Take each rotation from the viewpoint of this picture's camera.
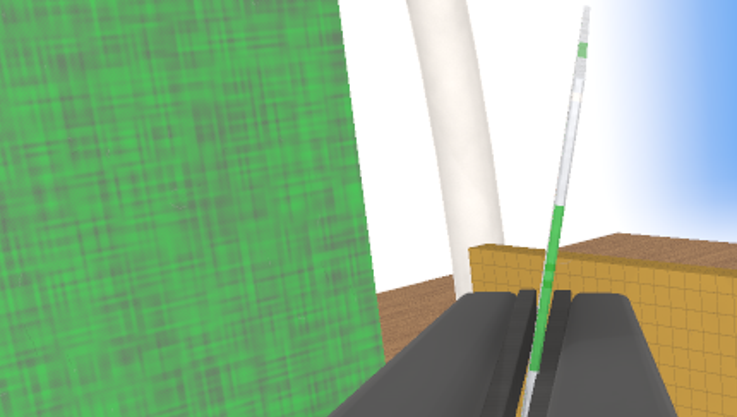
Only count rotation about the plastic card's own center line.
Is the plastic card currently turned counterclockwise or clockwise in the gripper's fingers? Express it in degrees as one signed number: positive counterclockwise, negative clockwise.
-9
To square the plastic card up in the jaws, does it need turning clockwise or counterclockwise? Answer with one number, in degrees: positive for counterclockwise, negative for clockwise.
9
